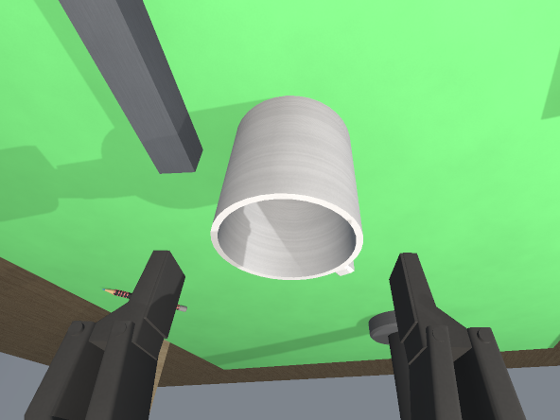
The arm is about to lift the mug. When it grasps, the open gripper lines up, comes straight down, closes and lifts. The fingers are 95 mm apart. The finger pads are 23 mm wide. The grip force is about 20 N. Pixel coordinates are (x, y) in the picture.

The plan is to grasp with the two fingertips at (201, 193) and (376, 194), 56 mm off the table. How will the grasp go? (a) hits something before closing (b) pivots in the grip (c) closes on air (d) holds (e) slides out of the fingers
d
